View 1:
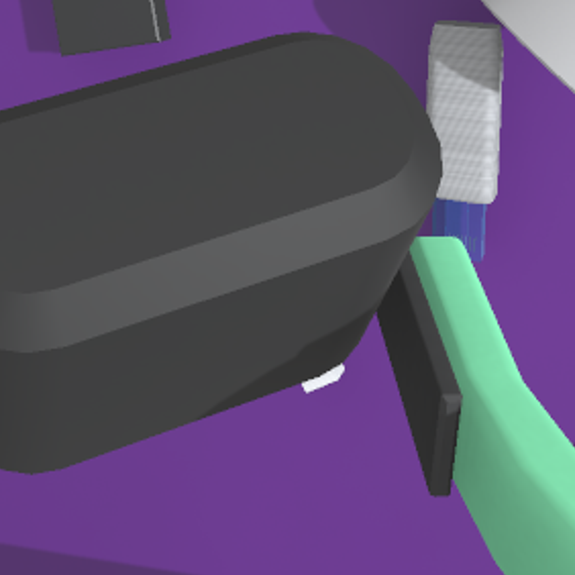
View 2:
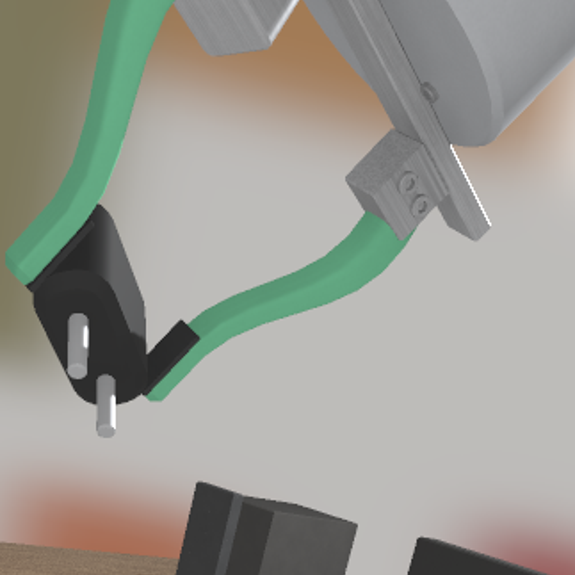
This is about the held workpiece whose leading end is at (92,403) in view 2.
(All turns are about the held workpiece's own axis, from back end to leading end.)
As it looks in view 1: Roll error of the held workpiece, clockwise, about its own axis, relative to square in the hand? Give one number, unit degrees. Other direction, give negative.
-20
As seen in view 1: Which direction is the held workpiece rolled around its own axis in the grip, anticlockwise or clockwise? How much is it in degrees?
anticlockwise, 20°
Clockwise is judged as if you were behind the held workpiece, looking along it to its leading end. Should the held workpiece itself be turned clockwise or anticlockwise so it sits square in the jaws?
clockwise
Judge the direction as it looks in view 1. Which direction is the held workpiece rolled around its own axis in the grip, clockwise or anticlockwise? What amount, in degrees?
anticlockwise, 20°
